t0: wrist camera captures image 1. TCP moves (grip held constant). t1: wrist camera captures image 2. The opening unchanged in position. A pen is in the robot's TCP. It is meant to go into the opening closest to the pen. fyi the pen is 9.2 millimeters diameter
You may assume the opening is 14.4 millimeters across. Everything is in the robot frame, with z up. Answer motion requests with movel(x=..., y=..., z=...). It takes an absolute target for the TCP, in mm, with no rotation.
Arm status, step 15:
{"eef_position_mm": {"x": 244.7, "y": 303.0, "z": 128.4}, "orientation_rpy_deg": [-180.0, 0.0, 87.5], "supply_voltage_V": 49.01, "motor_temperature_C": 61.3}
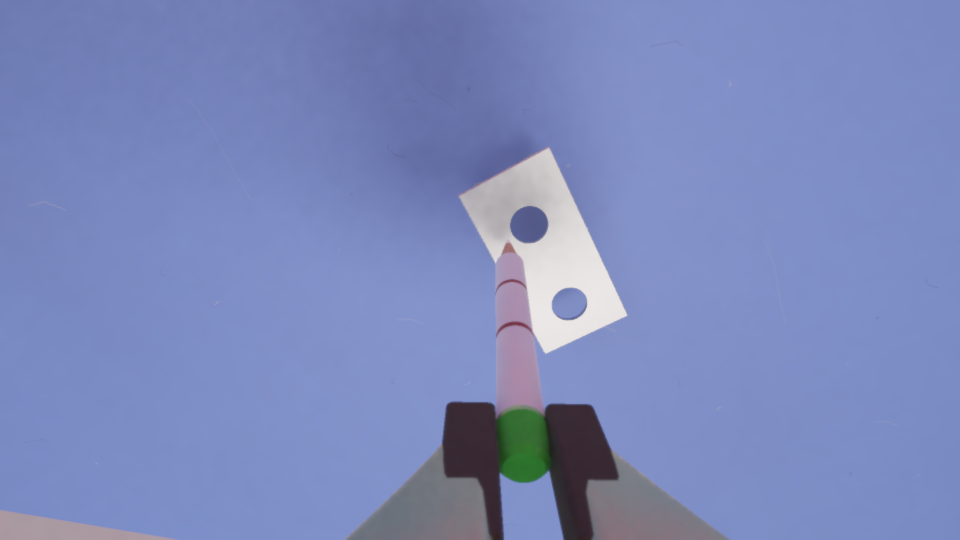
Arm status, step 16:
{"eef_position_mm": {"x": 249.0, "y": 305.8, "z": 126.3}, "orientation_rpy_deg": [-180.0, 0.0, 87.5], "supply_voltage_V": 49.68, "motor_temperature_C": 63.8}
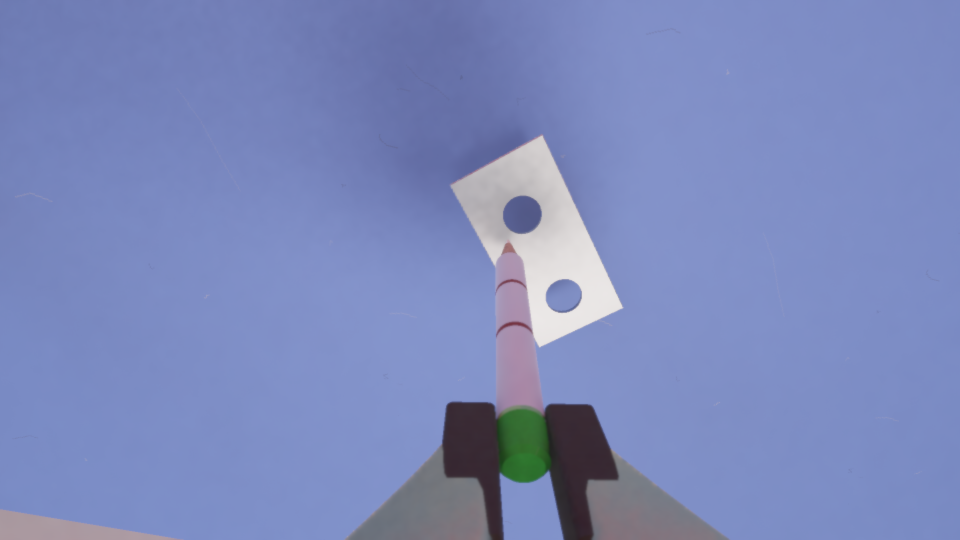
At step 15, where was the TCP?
{"x": 244.7, "y": 303.0, "z": 128.4}
